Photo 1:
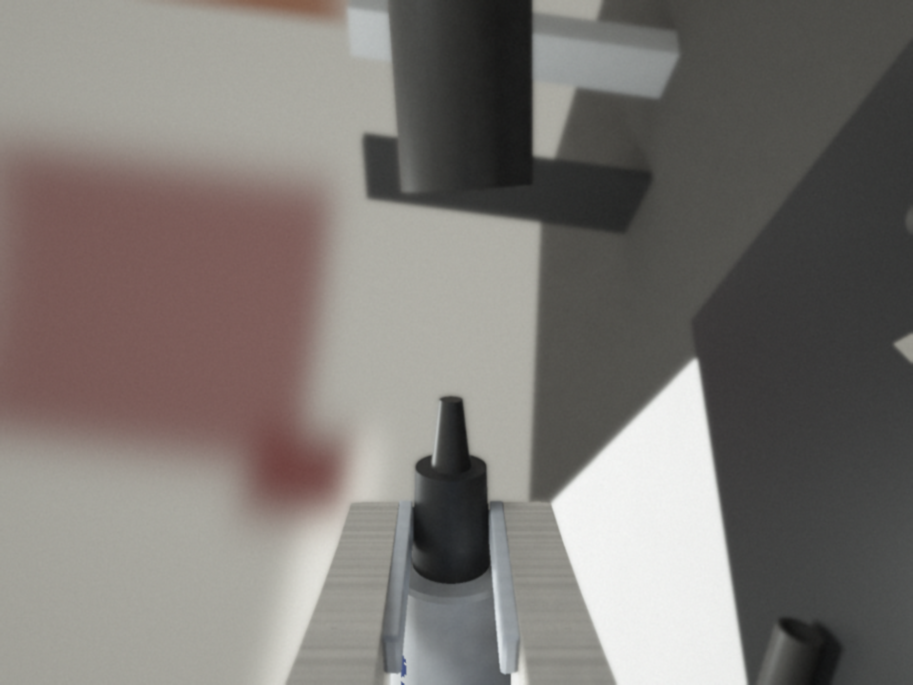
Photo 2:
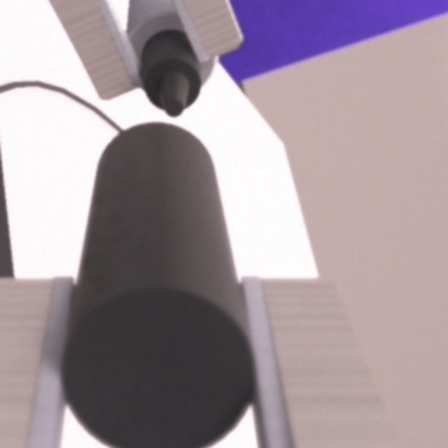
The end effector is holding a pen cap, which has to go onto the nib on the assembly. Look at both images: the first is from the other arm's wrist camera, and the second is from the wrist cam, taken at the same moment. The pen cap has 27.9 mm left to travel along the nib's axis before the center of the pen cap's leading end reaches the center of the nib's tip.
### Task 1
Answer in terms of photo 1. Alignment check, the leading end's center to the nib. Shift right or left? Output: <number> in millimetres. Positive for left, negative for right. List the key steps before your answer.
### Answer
Leading end at (467,189), nib at (451,398)
Gap along the axis ≈ 27.9 mm
Pushed straight on, it lands at (466,406)
Its miss has a component of 14.9 px right
Scale that way ≈ 7.32 px/mm
Offset = 14.9 / 7.32 = 2.0 mm
Final answer: 2.0
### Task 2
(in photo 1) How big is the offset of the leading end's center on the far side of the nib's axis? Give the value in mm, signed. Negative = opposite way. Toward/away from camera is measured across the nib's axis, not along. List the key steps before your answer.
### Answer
Photo 1: leading end at (467,189), nib at (451,398)
Photo 2: leading end at (155,178), nib at (174,108)
Let g be the gap along the axis, d the offset away from photo 1's camera, and s the offset to the right in photo 1
s ≈ 2.0 mm
In photo 1 it looks 25.8 mm out along the axis: 0.96 g + 0.29 d = 25.8
In photo 2 it looks 9.2 mm out along the axis: 0.41 g + 0.86 d + 0.31 s = 9.2
Solving: g = 27.9 mm, d = -3.3 mm
Final answer: -3.3
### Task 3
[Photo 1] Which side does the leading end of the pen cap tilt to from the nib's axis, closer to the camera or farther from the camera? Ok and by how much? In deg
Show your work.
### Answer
If it were straight, the pen cap would be seen about 95° from end-on
It's seen about 88° from end-on
Its back end leans 95 - 88 = 7° closer to the camera, so its leading end points farther from the camera
Final answer: 7 deg farther
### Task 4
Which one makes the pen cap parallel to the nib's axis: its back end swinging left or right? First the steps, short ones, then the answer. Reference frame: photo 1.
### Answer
Leading end at (467,189)
10 mm back along its center line: (463,102)
If it were straight, that would be at (467,104)
The difference has a component of 4.1 px left
At about 8.36 px/mm, that's 4.1 / 8.36 = 0.5 mm
Its back end leans asin(0.5 / 10) = 3° that way, so its leading end points right
Final answer: Right
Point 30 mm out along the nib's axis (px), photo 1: (451,175)
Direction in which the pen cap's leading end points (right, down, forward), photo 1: [0.05, 0.95, 0.30]
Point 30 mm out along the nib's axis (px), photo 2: (179,200)
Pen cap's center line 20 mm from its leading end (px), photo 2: (156,246)
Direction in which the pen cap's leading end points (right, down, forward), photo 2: [0.02, -0.24, 0.97]
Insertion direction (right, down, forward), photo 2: [0.02, -0.35, 0.94]
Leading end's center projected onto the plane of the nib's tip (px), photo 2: (155,96)
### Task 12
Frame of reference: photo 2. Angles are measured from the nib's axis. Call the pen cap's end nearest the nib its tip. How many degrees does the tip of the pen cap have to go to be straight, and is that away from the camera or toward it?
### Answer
7°, toward the camera
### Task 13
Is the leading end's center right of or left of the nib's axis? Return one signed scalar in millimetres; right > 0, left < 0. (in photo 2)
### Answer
-3.1
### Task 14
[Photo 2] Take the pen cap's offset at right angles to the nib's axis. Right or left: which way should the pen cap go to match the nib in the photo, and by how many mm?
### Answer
Right, 3.1 mm
